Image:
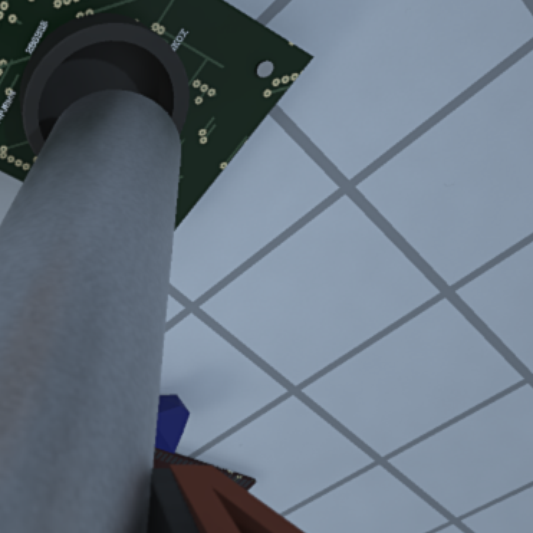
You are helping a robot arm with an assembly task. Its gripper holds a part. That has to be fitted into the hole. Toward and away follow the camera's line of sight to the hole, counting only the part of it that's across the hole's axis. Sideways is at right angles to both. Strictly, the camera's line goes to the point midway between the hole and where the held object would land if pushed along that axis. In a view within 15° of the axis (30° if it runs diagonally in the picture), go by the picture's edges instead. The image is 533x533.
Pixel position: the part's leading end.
(112, 153)
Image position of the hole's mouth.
(105, 110)
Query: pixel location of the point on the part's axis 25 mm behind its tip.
(92, 217)
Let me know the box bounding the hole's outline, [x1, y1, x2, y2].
[38, 40, 174, 172]
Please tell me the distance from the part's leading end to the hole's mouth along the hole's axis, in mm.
12 mm
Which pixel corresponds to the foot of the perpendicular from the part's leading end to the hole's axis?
(116, 129)
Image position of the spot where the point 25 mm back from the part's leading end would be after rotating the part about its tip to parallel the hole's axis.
(142, 211)
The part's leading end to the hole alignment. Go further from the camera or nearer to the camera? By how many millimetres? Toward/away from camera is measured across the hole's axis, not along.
Nearer, 4 mm
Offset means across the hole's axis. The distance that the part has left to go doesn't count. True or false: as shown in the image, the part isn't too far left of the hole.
False
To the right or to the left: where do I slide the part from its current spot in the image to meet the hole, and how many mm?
To the right, 3 mm
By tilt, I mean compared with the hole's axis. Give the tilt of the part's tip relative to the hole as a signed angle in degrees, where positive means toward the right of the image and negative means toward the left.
+16.6°
